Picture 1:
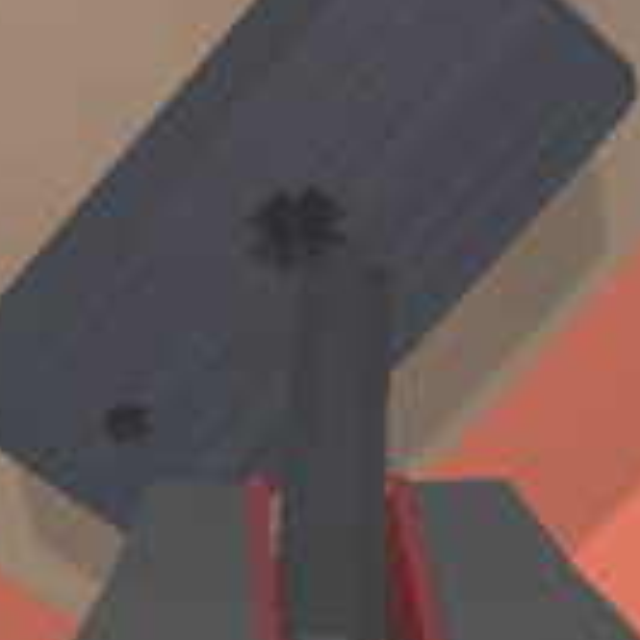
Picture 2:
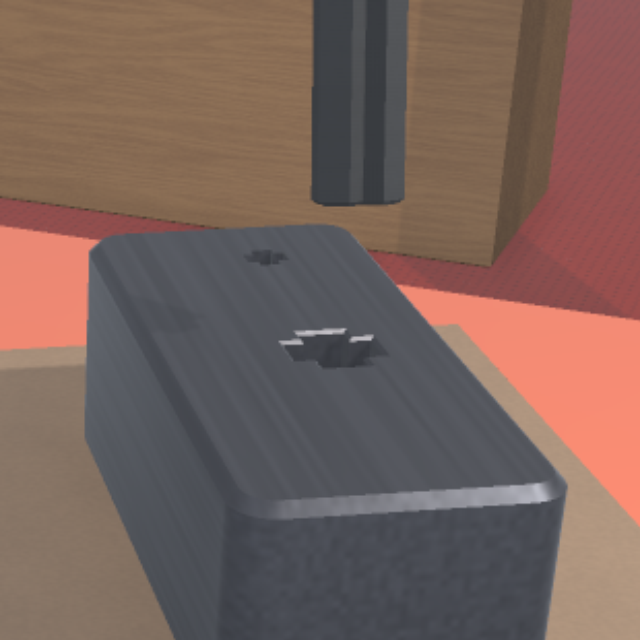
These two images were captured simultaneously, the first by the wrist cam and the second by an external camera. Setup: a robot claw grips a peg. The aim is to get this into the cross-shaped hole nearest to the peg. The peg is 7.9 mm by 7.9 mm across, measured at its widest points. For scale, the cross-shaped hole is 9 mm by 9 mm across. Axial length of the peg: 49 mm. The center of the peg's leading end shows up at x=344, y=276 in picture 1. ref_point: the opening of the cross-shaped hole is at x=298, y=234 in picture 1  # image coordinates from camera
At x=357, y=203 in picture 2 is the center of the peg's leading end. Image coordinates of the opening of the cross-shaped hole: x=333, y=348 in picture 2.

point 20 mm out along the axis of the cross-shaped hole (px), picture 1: x=328, y=322
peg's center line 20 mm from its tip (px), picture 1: x=337, y=419
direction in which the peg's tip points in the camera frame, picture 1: [0.11, -0.44, 0.89]
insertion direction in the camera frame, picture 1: [-0.07, -0.26, 0.96]
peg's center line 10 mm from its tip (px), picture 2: x=359, y=94
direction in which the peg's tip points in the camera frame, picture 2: [0.03, 0.97, 0.25]
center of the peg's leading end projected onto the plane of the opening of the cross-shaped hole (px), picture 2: x=343, y=360
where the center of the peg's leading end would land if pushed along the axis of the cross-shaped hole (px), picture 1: x=319, y=210
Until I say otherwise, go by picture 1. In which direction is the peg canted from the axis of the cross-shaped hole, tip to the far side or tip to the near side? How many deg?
near side, 7.2°
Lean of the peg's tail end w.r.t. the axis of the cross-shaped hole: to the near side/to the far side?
far side
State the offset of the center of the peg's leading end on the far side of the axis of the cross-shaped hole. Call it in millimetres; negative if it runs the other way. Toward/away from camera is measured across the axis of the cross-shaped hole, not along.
-1.6
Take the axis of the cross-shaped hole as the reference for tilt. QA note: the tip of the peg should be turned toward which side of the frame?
Left
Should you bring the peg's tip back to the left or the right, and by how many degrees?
The left, 13.0°
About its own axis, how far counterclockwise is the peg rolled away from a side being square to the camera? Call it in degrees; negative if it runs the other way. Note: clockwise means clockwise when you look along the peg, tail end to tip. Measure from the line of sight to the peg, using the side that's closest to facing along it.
-0.5
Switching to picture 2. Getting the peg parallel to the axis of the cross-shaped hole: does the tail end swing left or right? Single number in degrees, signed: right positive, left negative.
+4.1
